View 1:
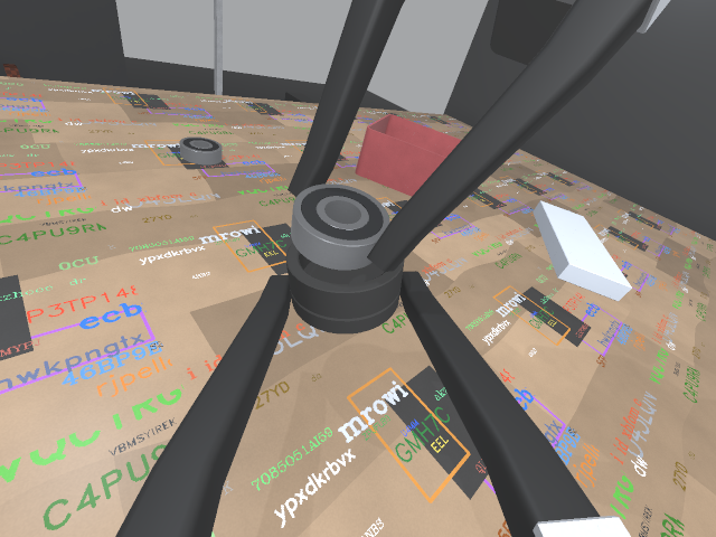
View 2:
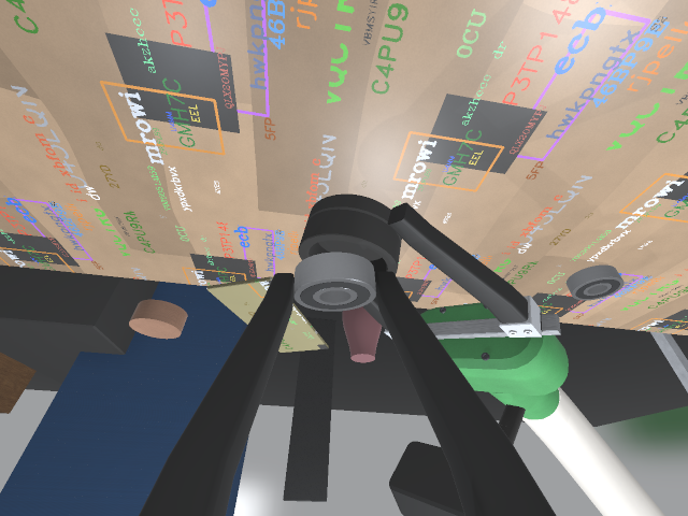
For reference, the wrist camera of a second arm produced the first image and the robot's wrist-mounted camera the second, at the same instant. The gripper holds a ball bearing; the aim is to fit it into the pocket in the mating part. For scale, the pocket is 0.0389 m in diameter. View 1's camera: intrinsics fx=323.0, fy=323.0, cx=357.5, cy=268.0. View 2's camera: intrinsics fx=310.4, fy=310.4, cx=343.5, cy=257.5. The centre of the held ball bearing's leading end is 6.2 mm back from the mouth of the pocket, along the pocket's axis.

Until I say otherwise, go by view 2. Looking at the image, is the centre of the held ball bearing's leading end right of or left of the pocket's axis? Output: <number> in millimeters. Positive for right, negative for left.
-4.7
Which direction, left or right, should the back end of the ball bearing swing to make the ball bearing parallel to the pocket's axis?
Left
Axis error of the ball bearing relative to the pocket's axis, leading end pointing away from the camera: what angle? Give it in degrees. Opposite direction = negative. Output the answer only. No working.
+3
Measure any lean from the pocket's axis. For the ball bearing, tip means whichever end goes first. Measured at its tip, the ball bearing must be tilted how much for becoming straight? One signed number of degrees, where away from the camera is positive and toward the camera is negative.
-3°
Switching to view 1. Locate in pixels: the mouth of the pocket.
(345,252)
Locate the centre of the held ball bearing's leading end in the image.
(337,236)
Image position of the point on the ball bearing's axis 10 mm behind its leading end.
(341,217)
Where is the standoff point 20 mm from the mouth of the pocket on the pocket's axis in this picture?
(345,209)
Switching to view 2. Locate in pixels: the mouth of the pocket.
(346,263)
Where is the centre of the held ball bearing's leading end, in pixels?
(334,272)
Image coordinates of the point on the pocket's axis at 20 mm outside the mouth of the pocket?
(337,301)
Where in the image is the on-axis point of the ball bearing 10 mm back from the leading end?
(335,291)
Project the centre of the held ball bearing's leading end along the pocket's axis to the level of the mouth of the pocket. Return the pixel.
(337,261)
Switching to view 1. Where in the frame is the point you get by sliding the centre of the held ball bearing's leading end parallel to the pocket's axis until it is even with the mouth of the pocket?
(337,248)
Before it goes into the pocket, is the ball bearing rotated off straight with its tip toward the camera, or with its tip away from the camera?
It's rotated with its tip away from the camera.
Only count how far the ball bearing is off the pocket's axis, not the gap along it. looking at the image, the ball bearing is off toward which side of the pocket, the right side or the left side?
the left side
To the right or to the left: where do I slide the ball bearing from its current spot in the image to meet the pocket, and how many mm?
To the right, 3.3 mm
